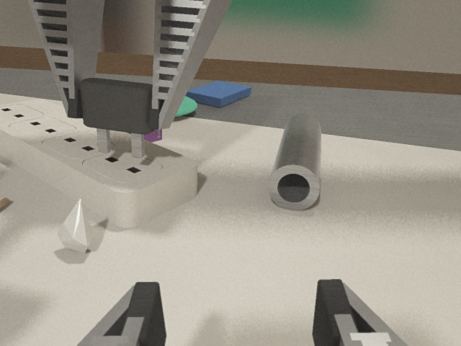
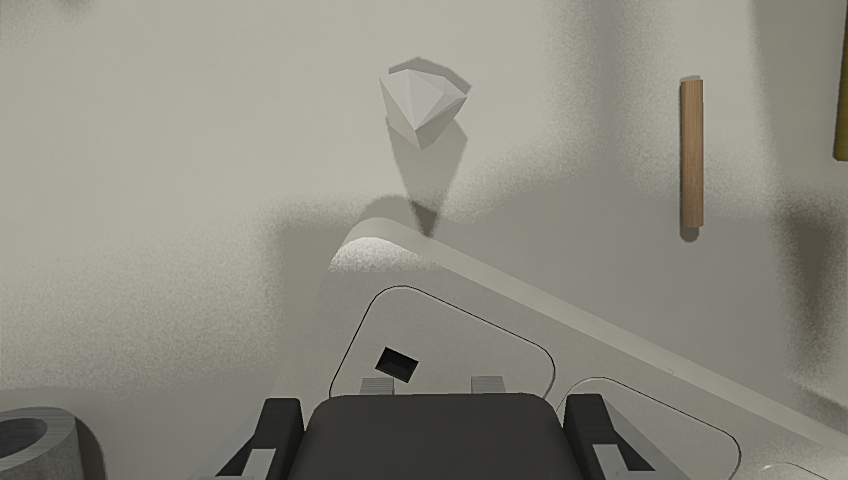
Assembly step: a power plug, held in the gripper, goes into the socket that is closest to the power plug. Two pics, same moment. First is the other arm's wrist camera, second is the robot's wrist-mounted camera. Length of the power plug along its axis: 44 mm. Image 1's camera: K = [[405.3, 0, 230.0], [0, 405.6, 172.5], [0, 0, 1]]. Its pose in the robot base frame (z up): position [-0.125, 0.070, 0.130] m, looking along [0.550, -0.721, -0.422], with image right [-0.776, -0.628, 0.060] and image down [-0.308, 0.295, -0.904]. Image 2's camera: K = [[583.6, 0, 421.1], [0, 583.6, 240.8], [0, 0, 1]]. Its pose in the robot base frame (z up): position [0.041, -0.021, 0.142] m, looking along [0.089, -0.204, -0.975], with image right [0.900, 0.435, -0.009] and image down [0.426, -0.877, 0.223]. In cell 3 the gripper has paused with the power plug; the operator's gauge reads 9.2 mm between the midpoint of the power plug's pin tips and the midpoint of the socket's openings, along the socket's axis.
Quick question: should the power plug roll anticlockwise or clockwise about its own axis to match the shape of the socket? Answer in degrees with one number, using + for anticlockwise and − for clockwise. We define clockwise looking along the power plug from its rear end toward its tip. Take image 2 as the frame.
-27
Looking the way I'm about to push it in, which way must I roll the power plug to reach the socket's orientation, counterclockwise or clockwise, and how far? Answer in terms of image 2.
Clockwise, 27°.
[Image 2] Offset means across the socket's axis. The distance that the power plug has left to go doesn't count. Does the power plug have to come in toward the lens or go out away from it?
out
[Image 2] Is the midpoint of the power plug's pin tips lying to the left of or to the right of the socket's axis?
left
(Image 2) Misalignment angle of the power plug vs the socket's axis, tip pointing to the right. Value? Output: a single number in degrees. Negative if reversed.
0
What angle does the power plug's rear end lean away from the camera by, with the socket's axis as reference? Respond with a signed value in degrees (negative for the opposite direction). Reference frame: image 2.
1
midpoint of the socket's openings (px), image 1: (122, 164)
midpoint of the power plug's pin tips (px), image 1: (121, 154)
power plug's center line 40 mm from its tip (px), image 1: (117, 89)
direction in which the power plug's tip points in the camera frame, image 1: [-0.06, 0.91, 0.41]
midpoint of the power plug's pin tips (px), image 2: (432, 384)
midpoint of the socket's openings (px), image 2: (441, 385)
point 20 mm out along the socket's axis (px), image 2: (443, 434)
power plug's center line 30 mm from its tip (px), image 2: (434, 475)
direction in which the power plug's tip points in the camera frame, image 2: [0.01, -0.23, 0.97]
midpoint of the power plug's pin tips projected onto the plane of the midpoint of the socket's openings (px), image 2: (432, 365)
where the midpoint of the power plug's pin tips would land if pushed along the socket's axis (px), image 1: (122, 168)
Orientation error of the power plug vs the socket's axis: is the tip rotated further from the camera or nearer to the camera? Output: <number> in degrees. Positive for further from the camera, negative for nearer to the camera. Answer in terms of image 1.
0
